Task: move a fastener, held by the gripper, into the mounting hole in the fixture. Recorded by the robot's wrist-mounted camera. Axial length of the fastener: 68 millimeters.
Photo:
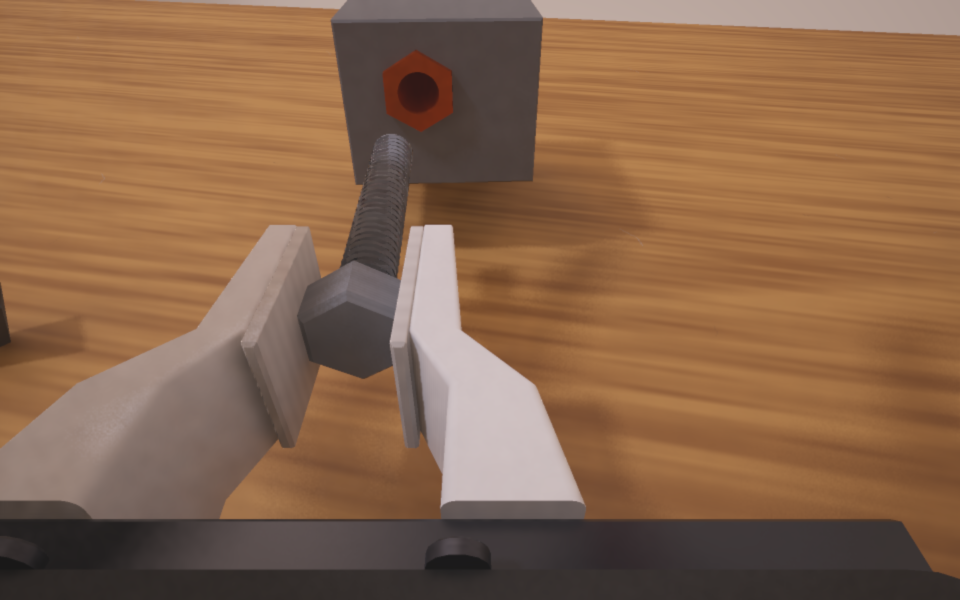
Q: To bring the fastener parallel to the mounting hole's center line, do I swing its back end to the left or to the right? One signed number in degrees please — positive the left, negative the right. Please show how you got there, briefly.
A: Tip at x=393, y=152
50 mm back along its center line: x=369, y=271
If it were straight, that would be at x=369, y=266
The difference has a component of 0.1 px to the right
At about 5.91 px/mm, that's 0.1 / 5.91 = 0.0 mm
Its back end leans asin(0.0 / 50) = 0° that way
Final answer: 0
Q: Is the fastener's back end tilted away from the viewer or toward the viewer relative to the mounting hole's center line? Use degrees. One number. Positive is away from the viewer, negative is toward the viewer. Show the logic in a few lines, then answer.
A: If it were straight, the fastener would be seen about 23° from end-on
It's seen about 24° from end-on
Its back end leans 24 - 23 = 1° away from the viewer, so its tip points toward the viewer
Final answer: 1
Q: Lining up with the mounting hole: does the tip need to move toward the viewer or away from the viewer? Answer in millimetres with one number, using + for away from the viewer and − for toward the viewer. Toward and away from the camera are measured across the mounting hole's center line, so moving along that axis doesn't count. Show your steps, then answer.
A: Tip at x=393, y=152, mounting hole at x=418, y=93
Gap along the axis ≈ 12.9 mm
Pushed straight in, it lands at x=397, y=133
Its miss has a component of 43.4 px away from the viewer
Scale that way ≈ 3.82 px/mm
Offset = 43.4 / 3.82 = 11.4 mm
Final answer: -11.4
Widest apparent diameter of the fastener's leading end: 40 px
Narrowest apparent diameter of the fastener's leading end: 36 px
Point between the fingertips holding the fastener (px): x=369, y=278
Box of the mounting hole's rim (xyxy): [397, 72, 439, 114]
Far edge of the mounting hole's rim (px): x=414, y=113
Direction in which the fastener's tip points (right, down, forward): [-0.04, -0.63, 0.78]
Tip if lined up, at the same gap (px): x=416, y=110
